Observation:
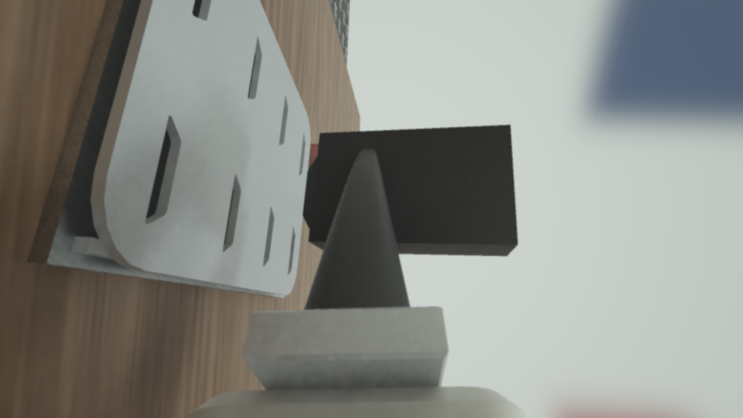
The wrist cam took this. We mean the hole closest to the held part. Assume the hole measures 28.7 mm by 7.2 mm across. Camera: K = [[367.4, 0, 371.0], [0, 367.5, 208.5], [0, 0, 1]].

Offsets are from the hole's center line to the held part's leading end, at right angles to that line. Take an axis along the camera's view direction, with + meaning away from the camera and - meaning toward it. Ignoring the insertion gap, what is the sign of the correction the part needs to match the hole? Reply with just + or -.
-

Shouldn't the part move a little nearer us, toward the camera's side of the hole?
Yes

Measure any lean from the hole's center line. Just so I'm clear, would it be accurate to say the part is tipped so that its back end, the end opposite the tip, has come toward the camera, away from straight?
Yes

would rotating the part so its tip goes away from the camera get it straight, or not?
no

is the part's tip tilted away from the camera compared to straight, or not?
yes

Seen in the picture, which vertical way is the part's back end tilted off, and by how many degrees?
Up, 2°

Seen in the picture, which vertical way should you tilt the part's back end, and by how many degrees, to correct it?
Down, 2°

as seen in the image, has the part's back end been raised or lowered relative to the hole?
it's been raised.

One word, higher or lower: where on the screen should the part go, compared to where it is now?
lower
